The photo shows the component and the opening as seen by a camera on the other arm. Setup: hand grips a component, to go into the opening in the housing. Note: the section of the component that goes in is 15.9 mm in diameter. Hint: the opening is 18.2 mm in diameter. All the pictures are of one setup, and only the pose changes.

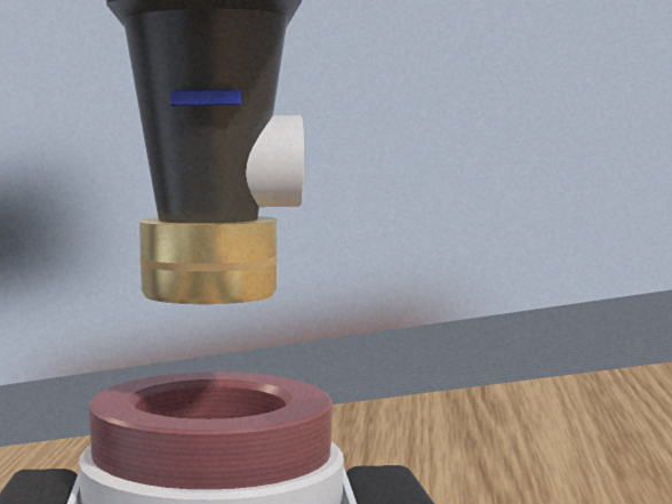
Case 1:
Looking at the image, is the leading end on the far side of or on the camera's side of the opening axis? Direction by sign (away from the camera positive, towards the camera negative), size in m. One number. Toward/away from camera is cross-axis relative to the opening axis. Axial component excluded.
0.0000
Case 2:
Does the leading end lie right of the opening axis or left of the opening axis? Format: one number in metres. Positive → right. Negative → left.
0.0000
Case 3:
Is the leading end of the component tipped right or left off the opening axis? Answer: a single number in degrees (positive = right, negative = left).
0.0
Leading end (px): (209, 294)

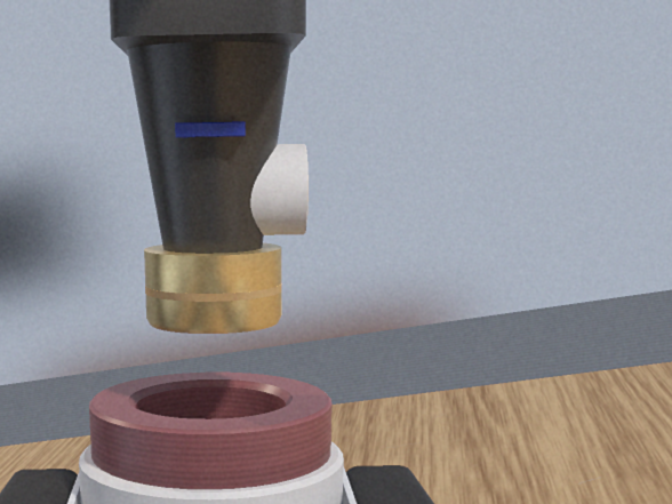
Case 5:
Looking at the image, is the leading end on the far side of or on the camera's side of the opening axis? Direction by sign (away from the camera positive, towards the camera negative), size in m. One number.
-0.0005
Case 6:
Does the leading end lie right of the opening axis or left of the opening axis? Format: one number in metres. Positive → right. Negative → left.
+0.0005
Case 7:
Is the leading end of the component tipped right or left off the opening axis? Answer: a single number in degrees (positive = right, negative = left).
+0.3
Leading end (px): (214, 322)
